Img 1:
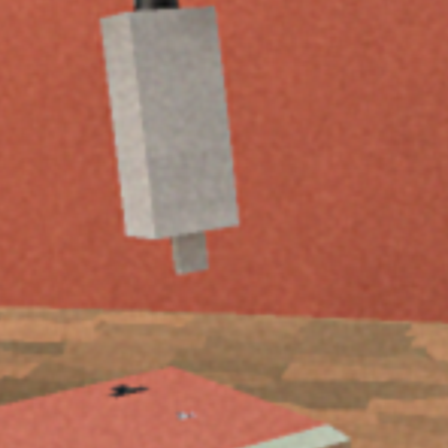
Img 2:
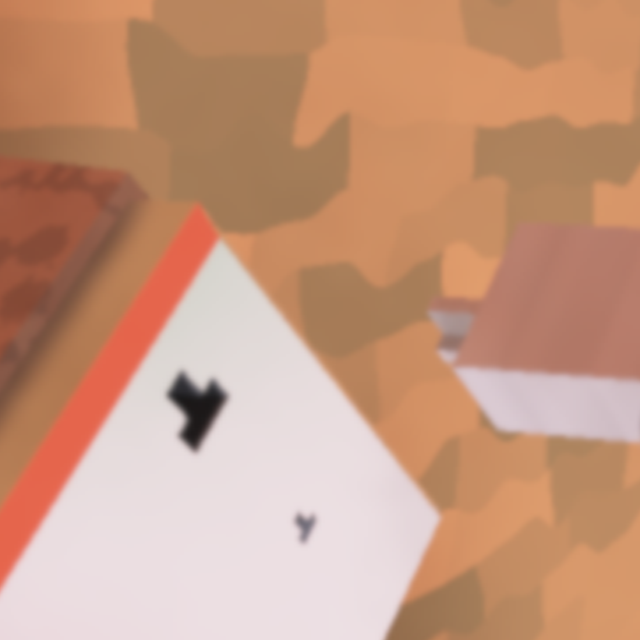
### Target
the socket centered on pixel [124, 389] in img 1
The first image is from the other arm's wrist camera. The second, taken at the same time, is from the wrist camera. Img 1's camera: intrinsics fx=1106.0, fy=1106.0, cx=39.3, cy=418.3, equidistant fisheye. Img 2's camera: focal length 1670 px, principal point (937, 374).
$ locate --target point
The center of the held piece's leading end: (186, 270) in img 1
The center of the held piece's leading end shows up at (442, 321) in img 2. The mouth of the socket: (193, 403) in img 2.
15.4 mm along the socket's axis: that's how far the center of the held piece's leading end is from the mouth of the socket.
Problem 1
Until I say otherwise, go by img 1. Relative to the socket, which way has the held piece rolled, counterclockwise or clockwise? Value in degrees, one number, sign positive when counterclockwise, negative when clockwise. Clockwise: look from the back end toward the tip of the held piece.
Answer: 1.8

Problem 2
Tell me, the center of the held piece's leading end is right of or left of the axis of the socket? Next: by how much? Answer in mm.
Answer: right, 10.4 mm

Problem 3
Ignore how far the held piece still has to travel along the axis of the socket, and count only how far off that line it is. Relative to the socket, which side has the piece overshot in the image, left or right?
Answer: Right

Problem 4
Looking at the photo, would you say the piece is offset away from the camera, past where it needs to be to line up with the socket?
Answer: Yes

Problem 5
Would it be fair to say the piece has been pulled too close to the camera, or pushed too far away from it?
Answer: pushed

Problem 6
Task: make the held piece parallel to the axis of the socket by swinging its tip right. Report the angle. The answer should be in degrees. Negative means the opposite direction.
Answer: 0.0

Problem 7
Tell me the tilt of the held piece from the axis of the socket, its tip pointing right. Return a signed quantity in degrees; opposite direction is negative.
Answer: 0.0
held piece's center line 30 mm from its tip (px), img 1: (162, 54)
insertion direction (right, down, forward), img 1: [0.13, 0.95, 0.28]
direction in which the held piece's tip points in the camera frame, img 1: [0.13, 0.95, 0.28]
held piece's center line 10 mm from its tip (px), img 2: (559, 329)
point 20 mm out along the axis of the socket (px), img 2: (428, 424)
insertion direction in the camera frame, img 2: [-0.95, -0.07, 0.29]
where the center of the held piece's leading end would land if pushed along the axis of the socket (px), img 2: (271, 309)
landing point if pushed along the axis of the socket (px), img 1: (197, 376)
